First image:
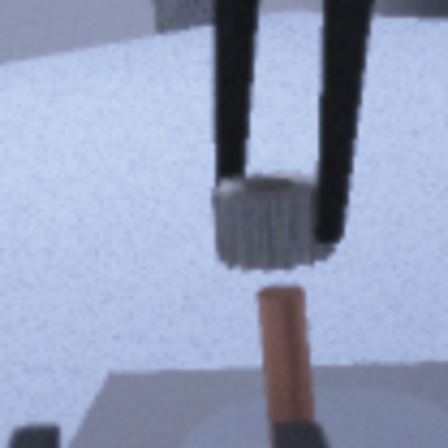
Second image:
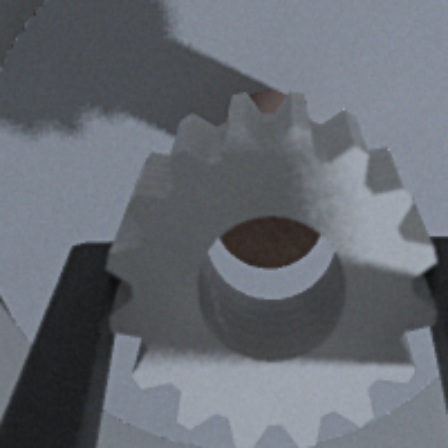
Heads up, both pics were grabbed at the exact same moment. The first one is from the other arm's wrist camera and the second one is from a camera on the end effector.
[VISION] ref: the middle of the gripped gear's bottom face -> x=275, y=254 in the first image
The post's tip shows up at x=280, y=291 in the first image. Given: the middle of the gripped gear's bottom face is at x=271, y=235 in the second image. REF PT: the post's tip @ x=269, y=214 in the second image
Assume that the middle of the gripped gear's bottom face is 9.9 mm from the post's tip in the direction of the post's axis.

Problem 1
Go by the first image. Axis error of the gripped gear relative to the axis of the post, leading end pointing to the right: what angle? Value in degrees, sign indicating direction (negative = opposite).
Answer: -0.1

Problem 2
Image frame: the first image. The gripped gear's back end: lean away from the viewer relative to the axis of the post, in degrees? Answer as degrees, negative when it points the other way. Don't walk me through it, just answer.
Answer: 0.0

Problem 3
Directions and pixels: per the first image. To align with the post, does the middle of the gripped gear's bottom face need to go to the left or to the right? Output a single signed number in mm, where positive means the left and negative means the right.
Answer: -0.4

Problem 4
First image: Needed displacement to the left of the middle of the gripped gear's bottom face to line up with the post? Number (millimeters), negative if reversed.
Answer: -0.4
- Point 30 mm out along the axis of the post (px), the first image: x=270, y=175
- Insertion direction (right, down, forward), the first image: [0.11, 0.97, 0.23]
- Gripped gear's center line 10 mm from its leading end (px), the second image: x=271, y=264
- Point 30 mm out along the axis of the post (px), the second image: x=270, y=302
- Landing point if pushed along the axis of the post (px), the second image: x=270, y=210
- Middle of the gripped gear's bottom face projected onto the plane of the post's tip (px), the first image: x=279, y=292
